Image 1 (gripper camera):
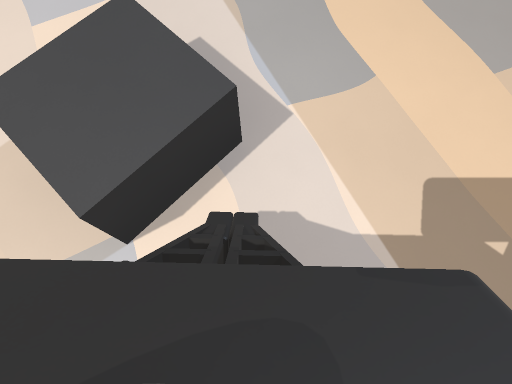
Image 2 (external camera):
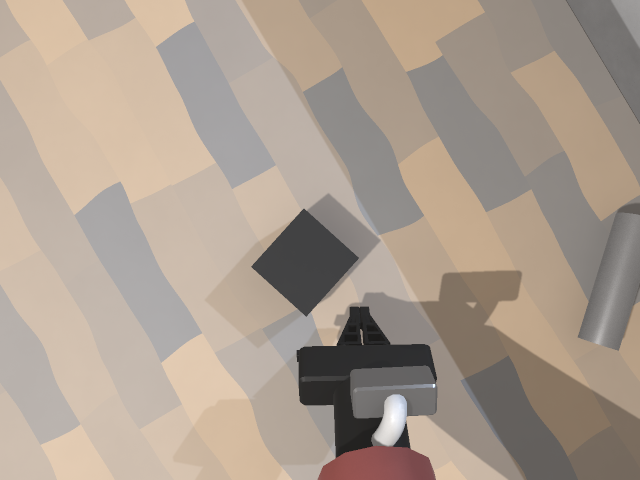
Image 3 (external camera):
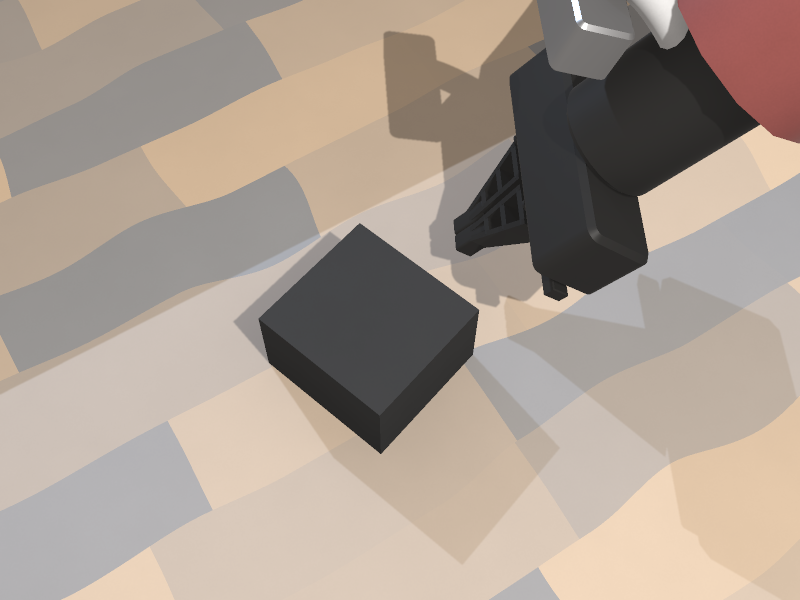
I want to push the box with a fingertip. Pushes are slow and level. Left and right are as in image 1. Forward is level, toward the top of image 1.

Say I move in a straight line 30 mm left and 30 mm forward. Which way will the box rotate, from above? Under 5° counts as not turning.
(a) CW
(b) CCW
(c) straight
c

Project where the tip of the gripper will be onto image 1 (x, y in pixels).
[156, 148]

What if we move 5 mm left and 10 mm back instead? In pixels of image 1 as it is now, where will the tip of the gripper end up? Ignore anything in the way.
[219, 251]

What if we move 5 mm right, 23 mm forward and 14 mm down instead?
[249, 178]
